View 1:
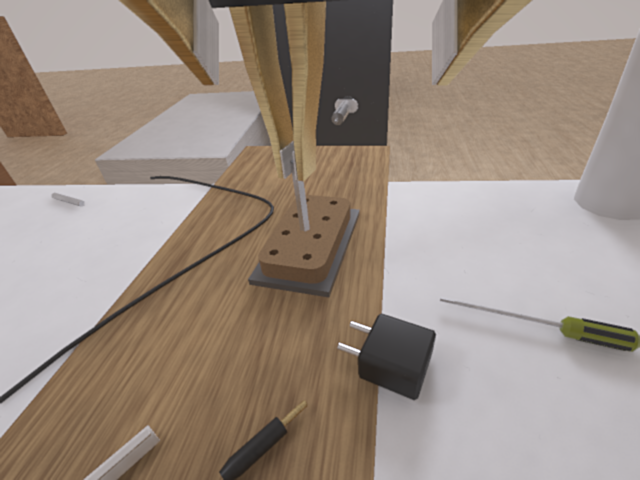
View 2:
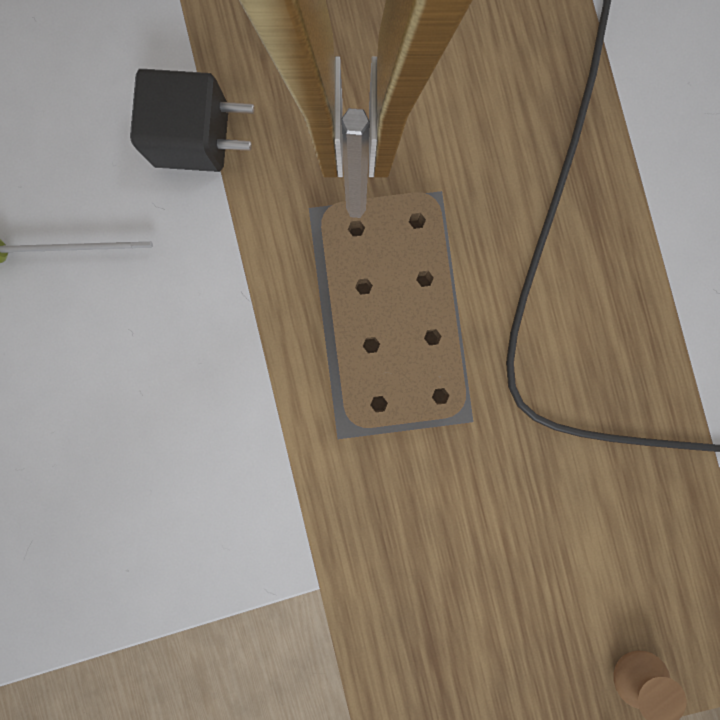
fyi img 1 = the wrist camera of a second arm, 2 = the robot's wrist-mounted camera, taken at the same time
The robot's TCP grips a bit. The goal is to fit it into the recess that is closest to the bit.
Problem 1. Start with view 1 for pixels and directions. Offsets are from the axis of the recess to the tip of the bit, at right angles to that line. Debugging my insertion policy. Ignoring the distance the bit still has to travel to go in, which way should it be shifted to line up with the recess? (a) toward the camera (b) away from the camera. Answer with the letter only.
a

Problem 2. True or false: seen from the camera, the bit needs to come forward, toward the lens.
True

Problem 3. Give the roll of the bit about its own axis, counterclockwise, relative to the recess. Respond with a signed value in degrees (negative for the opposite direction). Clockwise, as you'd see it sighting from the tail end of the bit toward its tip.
-12

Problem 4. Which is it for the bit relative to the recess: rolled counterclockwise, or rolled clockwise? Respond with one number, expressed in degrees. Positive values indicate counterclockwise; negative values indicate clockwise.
-12
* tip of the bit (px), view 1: (304, 228)
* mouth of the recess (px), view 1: (307, 256)
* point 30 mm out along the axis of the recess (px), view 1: (303, 226)
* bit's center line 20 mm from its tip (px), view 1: (301, 206)
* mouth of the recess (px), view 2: (356, 228)
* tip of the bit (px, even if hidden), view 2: (356, 209)
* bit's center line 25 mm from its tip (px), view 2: (355, 178)
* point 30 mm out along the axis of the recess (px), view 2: (356, 200)
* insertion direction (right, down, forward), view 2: [0.00, 0.03, 1.00]
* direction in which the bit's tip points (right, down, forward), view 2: [0.00, 0.04, 1.00]
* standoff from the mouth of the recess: 26.2 mm
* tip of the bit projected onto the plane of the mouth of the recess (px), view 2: (356, 232)
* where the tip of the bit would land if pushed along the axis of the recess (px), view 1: (308, 255)
